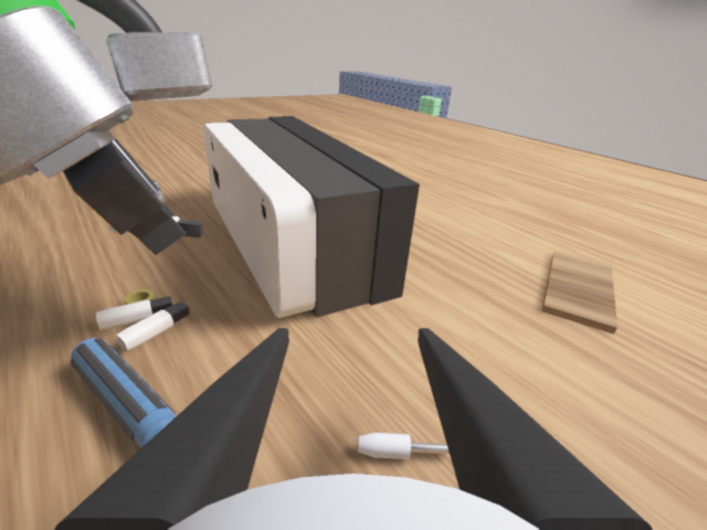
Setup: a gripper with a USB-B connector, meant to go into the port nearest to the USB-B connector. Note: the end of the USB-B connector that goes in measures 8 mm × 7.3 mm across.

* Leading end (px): x=201, y=230
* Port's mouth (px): x=263, y=211
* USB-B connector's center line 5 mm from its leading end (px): x=191, y=229
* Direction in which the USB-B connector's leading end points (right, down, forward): [0.97, 0.10, 0.23]
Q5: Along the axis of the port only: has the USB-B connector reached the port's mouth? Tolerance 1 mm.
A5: No
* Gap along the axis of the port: 33.7 mm
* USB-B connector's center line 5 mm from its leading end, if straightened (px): x=191, y=231
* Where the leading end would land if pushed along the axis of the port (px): x=264, y=221
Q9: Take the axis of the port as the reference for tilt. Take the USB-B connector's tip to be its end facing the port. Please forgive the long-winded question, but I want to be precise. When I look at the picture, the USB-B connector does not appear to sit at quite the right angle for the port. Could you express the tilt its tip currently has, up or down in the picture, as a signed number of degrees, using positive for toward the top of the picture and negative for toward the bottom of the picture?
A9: -15°
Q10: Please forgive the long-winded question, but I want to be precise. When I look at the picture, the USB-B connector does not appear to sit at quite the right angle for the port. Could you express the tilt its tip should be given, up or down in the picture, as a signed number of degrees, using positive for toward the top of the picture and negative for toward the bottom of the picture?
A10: +15°
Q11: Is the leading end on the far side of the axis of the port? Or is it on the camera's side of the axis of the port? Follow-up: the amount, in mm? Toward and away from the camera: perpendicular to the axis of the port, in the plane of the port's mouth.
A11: Unclear from this view: somewhere between 6.0 mm to the camera's side and 5.0 mm to the far side. A closer look or another angle would help.
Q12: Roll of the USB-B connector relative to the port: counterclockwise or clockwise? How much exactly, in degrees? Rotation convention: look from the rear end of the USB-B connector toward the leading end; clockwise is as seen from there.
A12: Hard to tell from this view: somewhere between 14° clockwise and 20° counterclockwise. I'd look again from closer, or from another side.
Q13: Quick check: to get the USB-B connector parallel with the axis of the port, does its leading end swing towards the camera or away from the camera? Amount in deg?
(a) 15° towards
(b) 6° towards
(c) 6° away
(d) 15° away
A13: d
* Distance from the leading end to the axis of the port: 5.5 mm
